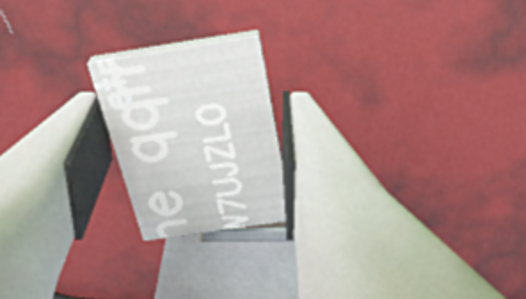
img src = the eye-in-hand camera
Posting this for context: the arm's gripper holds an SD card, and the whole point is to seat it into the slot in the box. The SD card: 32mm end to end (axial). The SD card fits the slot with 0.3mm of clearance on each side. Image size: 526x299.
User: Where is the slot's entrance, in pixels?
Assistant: (278,234)

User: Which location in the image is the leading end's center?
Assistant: (218,226)

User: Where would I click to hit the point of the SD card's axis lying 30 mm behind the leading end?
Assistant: (175,59)

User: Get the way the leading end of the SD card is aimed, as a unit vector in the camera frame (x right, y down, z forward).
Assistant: [0.17, 0.89, 0.43]

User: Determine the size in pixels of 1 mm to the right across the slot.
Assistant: 6.1

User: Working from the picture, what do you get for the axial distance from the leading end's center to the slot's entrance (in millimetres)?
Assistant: 2 mm

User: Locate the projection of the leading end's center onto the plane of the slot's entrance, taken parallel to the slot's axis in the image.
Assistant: (218,237)

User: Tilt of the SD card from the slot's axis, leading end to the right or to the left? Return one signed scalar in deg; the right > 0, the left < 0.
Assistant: 10

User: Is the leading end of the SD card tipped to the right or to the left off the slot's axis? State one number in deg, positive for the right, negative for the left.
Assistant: 10
